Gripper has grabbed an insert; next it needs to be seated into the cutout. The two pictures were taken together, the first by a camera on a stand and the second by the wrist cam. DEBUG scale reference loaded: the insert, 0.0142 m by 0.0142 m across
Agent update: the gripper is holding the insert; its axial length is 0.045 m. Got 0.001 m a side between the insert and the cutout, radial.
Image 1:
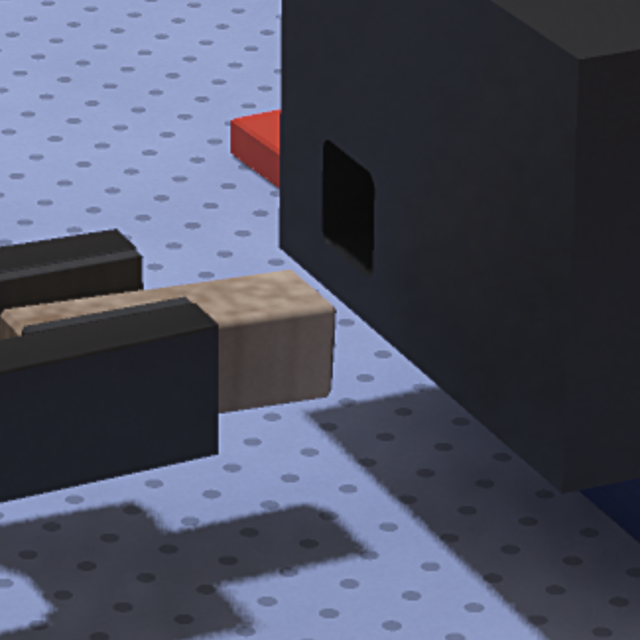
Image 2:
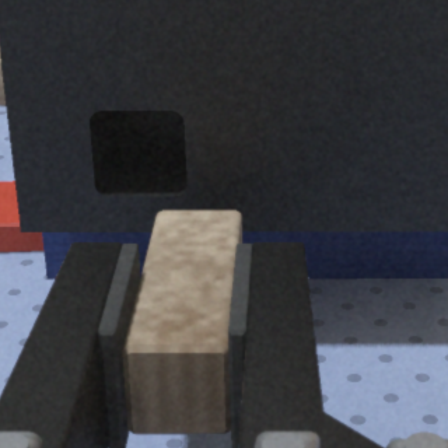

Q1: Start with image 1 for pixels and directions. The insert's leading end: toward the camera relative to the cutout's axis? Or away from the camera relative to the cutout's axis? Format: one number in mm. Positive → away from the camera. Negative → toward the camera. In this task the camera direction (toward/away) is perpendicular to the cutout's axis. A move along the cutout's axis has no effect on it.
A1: -4.1
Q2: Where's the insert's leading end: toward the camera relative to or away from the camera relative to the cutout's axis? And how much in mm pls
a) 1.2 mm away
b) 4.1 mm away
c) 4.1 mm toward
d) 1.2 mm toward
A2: c
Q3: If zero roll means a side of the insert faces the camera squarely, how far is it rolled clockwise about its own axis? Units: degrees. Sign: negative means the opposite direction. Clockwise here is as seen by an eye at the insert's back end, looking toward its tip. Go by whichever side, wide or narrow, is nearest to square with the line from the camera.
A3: +27
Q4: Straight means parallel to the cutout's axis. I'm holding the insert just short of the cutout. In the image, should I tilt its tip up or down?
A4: Up
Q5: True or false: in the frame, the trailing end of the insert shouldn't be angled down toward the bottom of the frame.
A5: False
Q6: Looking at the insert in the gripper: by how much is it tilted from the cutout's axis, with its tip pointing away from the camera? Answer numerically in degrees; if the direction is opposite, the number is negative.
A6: +2
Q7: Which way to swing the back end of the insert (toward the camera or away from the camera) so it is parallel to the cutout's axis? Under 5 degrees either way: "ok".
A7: ok
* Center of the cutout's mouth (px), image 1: (347, 208)
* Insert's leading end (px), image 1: (313, 332)
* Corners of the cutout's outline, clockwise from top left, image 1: (322, 135), (375, 176), (373, 282), (321, 239)
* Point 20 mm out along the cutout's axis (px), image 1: (218, 231)
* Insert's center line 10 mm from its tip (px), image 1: (248, 341)
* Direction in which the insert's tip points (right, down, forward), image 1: [0.94, -0.11, 0.32]
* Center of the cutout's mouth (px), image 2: (138, 154)
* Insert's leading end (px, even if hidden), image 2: (200, 247)
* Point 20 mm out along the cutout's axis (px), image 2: (123, 205)
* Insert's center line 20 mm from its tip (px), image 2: (191, 304)
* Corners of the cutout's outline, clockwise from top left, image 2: (88, 110), (183, 110), (187, 196), (95, 196)
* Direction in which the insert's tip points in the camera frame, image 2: [-0.01, -0.39, 0.92]
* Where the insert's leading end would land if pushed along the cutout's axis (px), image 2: (204, 218)
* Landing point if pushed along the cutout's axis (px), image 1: (381, 319)
